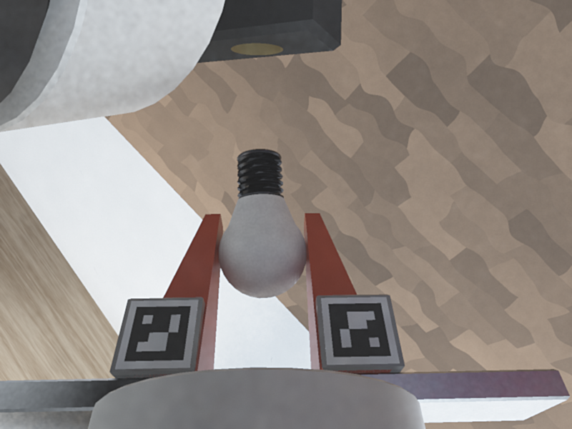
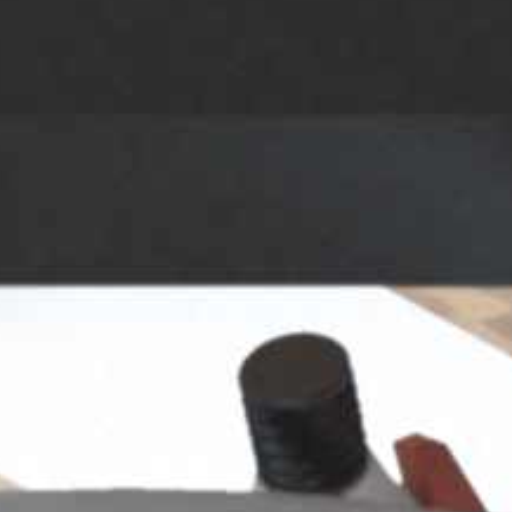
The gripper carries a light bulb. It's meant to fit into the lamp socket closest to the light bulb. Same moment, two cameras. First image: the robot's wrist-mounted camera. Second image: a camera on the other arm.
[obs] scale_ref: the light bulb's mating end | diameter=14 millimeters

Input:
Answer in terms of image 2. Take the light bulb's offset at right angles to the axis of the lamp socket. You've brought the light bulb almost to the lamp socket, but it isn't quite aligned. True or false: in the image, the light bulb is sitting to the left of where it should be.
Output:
False
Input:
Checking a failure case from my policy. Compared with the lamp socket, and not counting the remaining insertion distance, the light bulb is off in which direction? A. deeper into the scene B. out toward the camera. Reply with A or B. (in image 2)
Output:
B
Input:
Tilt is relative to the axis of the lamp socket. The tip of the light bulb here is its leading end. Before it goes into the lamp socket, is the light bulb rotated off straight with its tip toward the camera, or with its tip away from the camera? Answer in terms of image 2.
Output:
It's rotated with its tip away from the camera.
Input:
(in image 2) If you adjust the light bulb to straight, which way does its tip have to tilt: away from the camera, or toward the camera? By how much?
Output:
Toward the camera, 21 degrees
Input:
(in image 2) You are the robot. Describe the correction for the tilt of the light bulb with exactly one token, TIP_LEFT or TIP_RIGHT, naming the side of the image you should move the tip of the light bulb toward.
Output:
TIP_RIGHT
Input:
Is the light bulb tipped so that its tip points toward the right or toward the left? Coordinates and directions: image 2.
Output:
Its tip points toward the left.
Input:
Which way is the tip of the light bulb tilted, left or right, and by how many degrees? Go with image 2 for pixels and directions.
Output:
Left, 14 degrees
